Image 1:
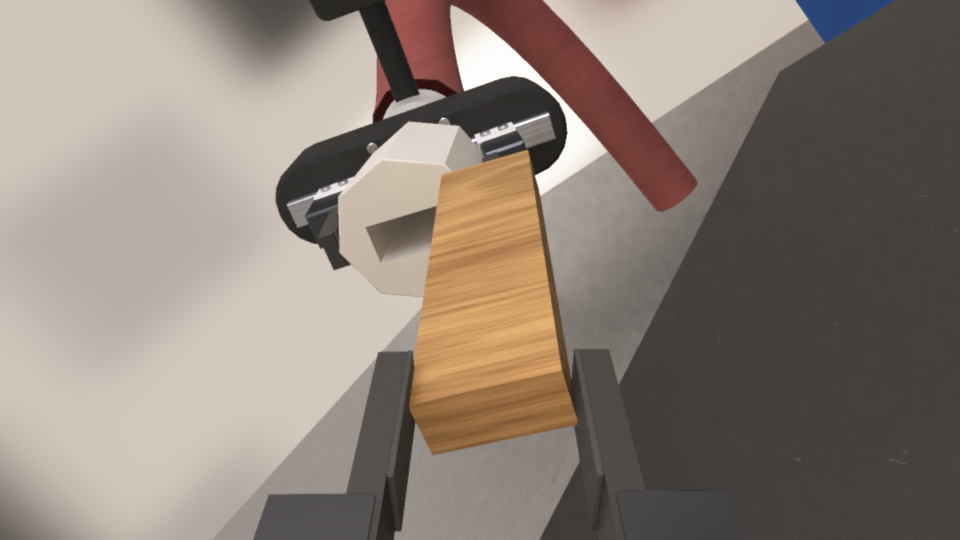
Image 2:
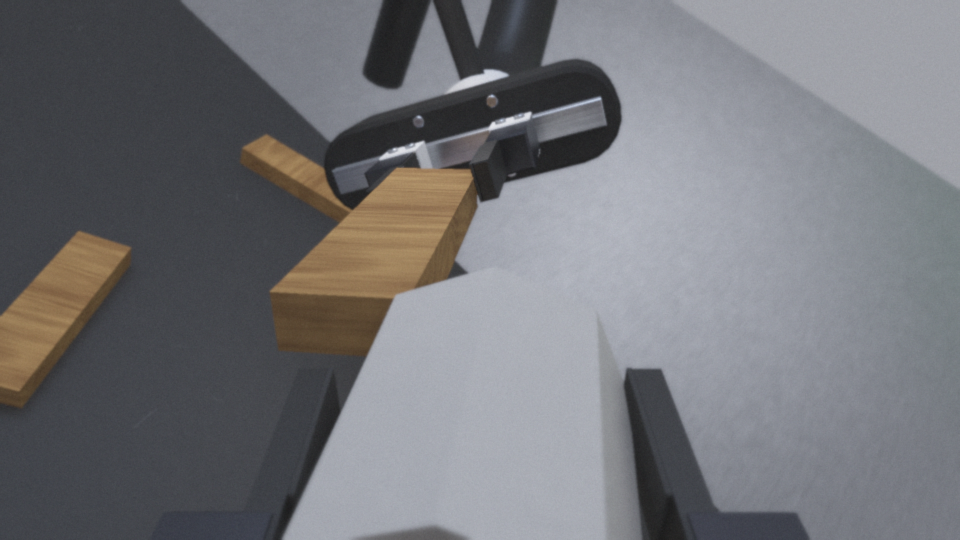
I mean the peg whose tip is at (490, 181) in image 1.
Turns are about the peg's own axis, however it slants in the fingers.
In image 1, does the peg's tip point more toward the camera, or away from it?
Away
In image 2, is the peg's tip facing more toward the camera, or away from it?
Toward
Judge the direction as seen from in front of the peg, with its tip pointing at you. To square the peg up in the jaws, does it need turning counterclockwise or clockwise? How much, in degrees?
Counterclockwise, 16 degrees
